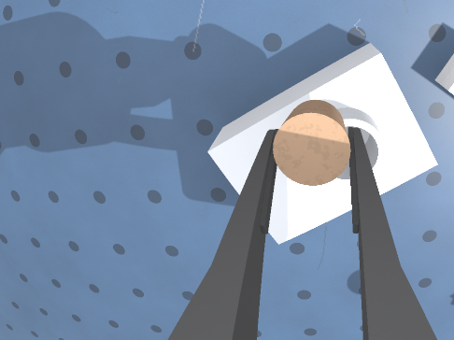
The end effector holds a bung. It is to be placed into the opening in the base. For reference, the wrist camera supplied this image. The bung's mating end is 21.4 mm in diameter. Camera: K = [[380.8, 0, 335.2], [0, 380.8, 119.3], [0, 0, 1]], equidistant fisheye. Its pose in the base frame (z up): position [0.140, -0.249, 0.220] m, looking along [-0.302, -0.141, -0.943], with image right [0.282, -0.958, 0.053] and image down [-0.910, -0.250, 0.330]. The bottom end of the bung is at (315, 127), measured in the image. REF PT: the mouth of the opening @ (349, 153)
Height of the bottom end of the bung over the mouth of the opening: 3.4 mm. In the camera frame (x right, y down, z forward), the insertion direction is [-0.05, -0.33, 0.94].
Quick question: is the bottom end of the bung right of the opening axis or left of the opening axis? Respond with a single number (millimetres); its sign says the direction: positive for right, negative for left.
-10.8
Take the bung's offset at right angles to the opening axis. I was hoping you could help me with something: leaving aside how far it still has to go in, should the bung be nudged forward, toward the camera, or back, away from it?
back
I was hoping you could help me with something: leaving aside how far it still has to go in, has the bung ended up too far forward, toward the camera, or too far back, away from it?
forward
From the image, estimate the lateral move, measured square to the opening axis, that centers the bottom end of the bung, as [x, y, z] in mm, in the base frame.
[-8.0, -15.1, 0.0]
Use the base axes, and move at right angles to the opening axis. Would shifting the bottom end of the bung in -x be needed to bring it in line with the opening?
Yes
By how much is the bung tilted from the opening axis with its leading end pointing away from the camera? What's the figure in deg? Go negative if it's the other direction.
4
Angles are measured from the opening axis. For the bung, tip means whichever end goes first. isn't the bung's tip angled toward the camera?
no
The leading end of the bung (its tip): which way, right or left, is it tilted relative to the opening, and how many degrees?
Right, 3°
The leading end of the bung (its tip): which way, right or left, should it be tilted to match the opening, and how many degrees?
Left, 3°
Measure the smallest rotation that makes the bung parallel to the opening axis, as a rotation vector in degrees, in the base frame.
[4, -3, 0]
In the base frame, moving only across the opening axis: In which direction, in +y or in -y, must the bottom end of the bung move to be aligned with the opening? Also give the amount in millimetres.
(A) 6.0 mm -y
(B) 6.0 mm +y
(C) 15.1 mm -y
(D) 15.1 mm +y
C
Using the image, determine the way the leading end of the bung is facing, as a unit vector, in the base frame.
[-0.05, -0.07, -1.00]
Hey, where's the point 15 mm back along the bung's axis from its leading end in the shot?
(313, 141)
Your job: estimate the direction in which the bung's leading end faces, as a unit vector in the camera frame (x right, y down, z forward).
[0.00, -0.27, 0.96]
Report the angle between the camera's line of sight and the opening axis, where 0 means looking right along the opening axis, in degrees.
25°
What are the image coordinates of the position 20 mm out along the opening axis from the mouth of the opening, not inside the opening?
(354, 179)
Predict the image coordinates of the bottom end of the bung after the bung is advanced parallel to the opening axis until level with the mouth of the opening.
(315, 124)
